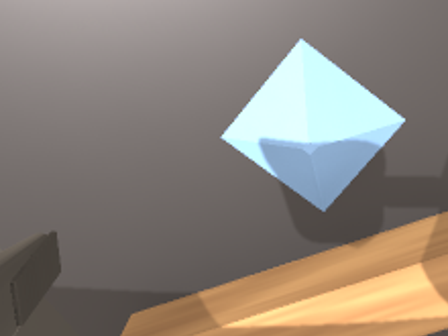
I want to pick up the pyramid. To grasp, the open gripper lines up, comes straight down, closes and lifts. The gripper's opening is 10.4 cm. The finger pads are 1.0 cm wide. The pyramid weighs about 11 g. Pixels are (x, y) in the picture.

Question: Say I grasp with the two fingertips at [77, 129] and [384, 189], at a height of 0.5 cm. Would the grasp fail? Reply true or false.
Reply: true
